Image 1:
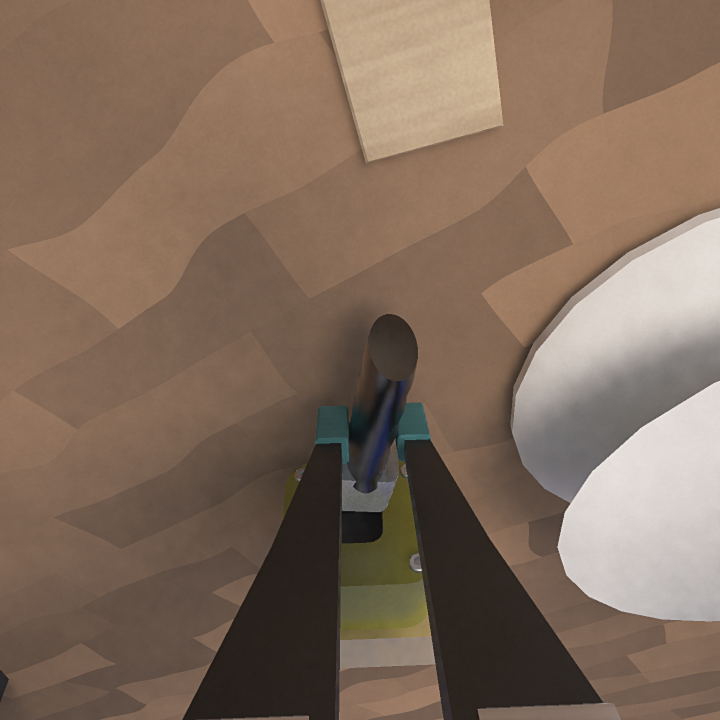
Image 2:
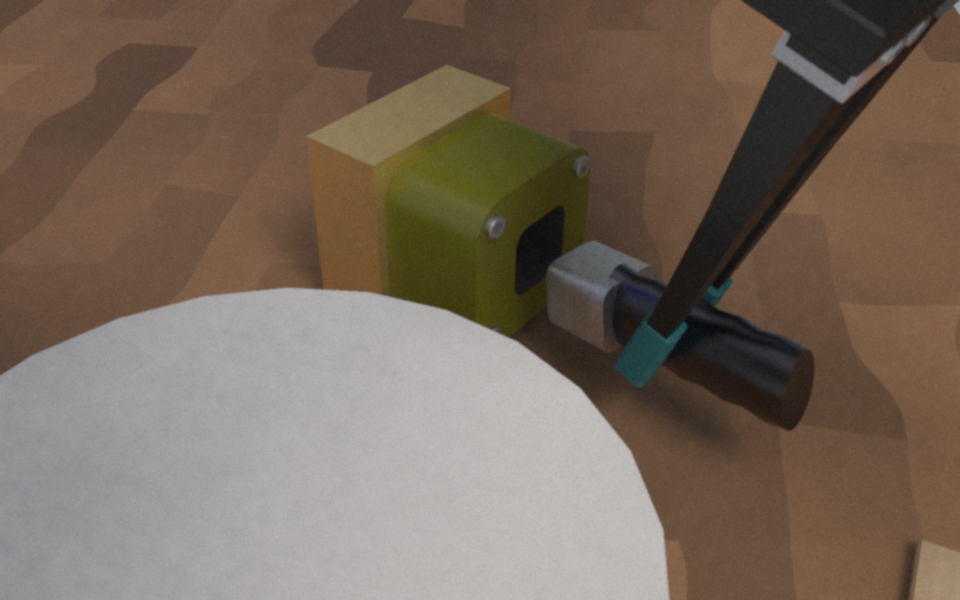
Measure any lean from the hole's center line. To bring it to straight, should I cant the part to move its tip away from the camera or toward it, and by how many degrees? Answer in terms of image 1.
Tip toward the camera, 7.4°
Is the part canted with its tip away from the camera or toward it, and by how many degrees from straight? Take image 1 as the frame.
Tip away from the camera, 7.4°
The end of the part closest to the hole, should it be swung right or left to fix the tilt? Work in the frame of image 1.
It should be swung right.
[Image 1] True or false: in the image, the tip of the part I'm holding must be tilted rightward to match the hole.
True
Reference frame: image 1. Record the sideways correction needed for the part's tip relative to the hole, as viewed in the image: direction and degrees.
Right, 8.7°
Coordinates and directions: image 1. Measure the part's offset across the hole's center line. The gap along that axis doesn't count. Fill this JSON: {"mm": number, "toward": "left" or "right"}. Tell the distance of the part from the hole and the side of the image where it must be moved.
{"mm": 3, "toward": "left"}
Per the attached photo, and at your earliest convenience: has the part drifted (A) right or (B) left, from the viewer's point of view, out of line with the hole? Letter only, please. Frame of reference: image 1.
A
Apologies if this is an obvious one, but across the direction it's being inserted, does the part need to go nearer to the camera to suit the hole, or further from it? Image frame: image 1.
nearer
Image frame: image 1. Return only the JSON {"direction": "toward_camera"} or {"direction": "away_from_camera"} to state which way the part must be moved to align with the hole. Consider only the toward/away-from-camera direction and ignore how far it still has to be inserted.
{"direction": "toward_camera"}
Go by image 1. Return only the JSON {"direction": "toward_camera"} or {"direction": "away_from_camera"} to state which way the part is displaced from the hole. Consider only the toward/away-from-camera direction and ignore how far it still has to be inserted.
{"direction": "away_from_camera"}
